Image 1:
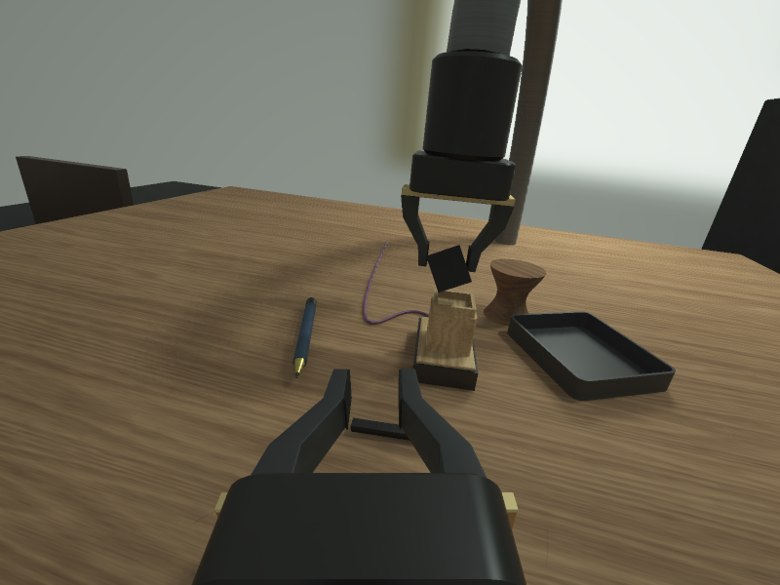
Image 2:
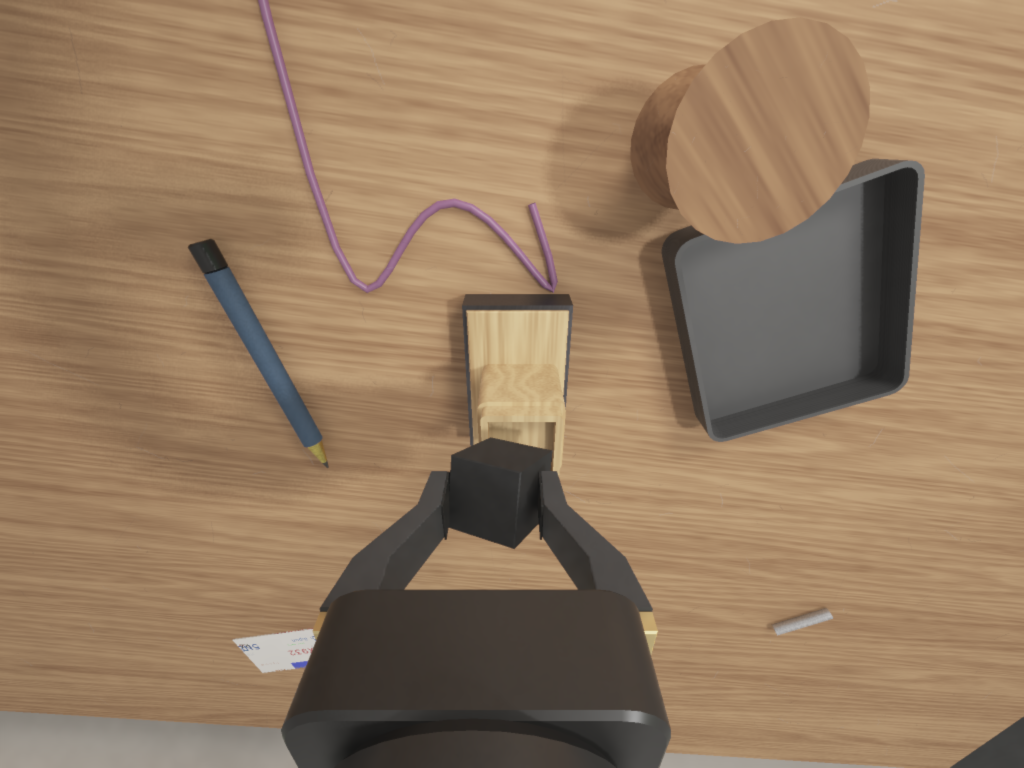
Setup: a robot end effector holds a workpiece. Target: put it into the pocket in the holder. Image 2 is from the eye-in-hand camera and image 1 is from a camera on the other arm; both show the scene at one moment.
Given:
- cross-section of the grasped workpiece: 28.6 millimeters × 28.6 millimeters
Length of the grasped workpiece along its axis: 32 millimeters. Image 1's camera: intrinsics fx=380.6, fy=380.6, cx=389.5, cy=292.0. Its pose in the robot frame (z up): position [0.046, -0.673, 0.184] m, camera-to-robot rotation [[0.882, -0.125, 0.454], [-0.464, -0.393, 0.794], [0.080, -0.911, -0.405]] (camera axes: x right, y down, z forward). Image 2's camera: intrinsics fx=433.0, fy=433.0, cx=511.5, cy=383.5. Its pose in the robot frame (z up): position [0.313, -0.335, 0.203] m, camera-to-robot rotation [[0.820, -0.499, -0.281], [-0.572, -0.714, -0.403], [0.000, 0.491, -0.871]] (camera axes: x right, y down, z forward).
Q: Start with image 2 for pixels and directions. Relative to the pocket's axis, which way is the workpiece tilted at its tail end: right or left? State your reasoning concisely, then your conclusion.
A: Leading end at (518, 475)
30 mm back along its center line: (484, 499)
If it were straight, that would be at (519, 530)
The difference has a component of 34.0 px left
At about 2.73 px/mm, that's 34.0 / 2.73 = 12.5 mm
Its tail end leans asin(12.5 / 30) = 25° that way, so its leading end points right
Answer: left
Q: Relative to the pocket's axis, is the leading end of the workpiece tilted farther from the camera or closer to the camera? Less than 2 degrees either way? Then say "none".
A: farther
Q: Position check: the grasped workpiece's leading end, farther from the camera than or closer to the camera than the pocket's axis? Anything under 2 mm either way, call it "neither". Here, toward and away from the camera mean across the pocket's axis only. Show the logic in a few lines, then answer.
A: Image 2: leading end at (518, 475), pocket at (521, 449)
Image 1: leading end at (454, 287), pocket at (454, 298)
Let g be the gap along the axis, d the offset away from image 2's camera, and s the offset to the right in image 2
s ≈ -1.7 mm
In image 2 it looks 11.2 mm out along the axis: 0.62 g + 0.79 d + 0.01 s = 11.2
In image 1 it looks 9.8 mm out along the axis: 0.92 g - 0.4 d + 0.05 s = 9.8
Solving: g = 12.6 mm, d = 4.3 mm
Answer: farther
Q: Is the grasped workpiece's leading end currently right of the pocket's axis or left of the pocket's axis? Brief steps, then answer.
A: Leading end at (518, 475), pocket at (521, 449)
Gap along the axis ≈ 12.7 mm
Pushed straight in, it lands at (517, 456)
Its miss has a component of 3.9 px left
Scale that way ≈ 2.22 px/mm
Offset = 3.9 / 2.22 = 1.8 mm
Answer: left
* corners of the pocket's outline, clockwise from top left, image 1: (437, 290), (470, 294), (472, 308), (437, 303)
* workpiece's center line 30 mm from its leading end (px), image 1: (443, 253)
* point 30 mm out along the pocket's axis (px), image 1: (459, 266)
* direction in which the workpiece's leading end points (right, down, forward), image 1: [0.31, 0.95, -0.02]
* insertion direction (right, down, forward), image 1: [-0.08, 0.91, 0.40]
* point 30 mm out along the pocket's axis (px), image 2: (522, 497)
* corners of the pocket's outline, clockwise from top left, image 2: (487, 421), (555, 421), (552, 474), (489, 474)
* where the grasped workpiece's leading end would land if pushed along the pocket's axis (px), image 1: (452, 300)
